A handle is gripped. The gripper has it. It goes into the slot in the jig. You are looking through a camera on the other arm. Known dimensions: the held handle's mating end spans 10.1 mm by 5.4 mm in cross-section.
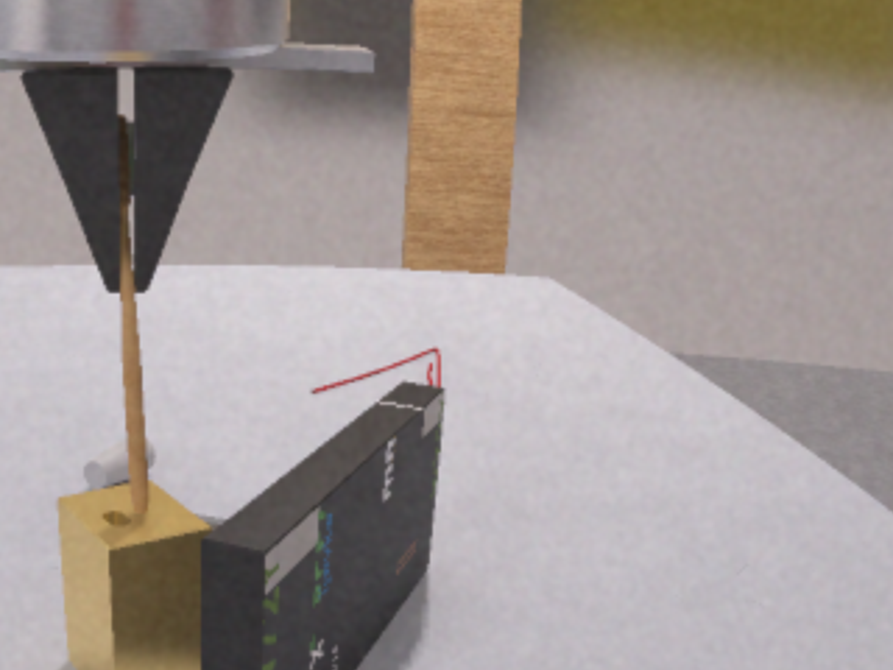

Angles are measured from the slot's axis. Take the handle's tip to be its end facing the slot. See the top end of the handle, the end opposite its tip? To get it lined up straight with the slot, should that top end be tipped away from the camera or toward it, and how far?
Toward the camera, 11.6 degrees.
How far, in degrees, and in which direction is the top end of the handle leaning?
2.1° to the left
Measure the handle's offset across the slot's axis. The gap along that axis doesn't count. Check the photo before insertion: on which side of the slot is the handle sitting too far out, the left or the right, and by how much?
The right, 7.1 mm
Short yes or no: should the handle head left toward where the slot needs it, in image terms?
Yes
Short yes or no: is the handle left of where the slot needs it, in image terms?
No
